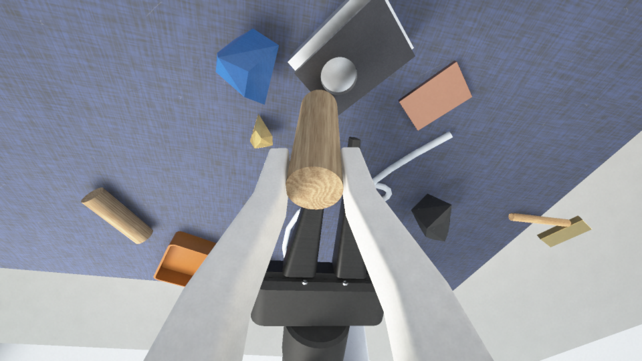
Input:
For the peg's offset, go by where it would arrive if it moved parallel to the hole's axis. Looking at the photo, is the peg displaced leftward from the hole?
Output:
Yes
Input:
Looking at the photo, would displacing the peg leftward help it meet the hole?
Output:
No
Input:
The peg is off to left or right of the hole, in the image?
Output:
Left
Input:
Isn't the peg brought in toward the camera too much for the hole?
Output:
No
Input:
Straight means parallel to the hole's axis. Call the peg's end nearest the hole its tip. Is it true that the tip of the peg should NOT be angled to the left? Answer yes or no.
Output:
no
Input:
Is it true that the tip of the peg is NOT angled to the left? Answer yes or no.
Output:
yes
